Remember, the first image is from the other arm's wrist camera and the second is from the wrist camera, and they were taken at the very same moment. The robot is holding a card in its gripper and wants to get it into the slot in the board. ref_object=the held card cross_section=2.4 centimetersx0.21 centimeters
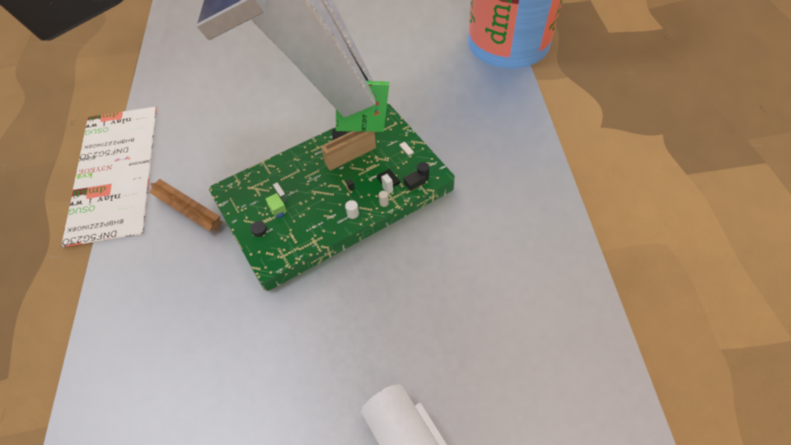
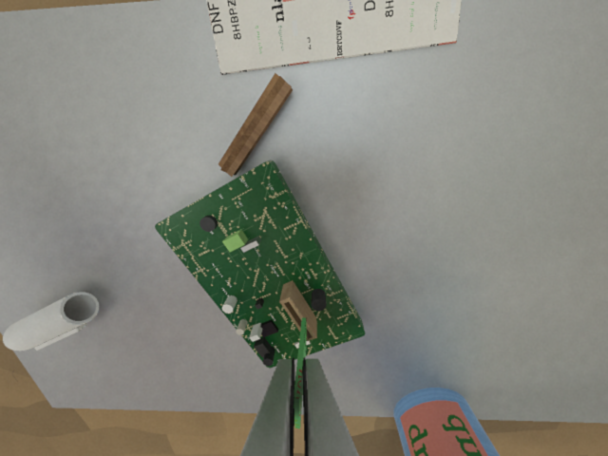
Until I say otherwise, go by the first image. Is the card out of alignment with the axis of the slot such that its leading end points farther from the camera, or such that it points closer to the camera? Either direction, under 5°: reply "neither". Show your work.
If it were straight, the card would be seen about 44° from end-on
It's seen about 42° from end-on
Its rear end leans 44 - 42 = 2° closer to the camera, so its leading end points farther from the camera
=> neither
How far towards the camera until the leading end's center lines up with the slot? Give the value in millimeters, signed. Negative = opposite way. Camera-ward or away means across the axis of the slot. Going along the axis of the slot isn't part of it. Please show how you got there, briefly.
The first image: leading end at (359, 130), slot at (347, 137)
The second image: leading end at (304, 334), slot at (298, 321)
Let g be the gap along the axis, d the offset away from the first image's camera, and s the offset to the right in the first image
s ≈ 6.5 mm
In the first image it looks 2.8 mm out along the axis: 0.69 g + 0.72 d - 0.01 s = 2.8
In the second image it looks 3.2 mm across the axis (right is positive): 0.99 d + 0.15 s = 3.2
Solving: g = 1.8 mm, d = 2.2 mm
=> 2.2
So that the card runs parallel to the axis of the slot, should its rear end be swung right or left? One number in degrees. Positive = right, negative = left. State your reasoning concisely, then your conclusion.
Leading end at (359, 130)
10 mm back along its center line: (360, 116)
If it were straight, that would be at (357, 115)
The difference has a component of 2.9 px right
At about 2.05 px/mm, that's 2.9 / 2.05 = 1.4 mm
Its rear end leans asin(1.4 / 10) = 8° that way, so its leading end points left
=> -8
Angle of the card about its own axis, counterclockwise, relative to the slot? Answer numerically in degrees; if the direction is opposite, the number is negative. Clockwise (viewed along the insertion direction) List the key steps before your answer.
Across its leading end, its midline runs from (335, 129) to (383, 130)
Matched to the slot, that would run from (338, 138) to (379, 122)
So it's rolled about 28° clockwise
=> -28
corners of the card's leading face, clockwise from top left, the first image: (335, 127), (383, 128), (383, 132), (335, 131)
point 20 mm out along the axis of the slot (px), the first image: (342, 108)
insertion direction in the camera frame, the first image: [0.04, 0.56, 0.83]
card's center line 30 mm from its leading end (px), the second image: (297, 407)
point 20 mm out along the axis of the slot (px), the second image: (295, 358)
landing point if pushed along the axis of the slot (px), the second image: (304, 331)
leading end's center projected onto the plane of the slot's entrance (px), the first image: (359, 132)
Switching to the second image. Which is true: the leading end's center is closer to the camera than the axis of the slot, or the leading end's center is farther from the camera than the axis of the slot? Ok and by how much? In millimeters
farther, 6.1 mm
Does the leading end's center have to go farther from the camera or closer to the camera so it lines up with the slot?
closer
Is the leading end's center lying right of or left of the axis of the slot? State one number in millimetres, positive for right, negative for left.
3.1
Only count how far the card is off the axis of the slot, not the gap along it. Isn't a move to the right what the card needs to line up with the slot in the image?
No
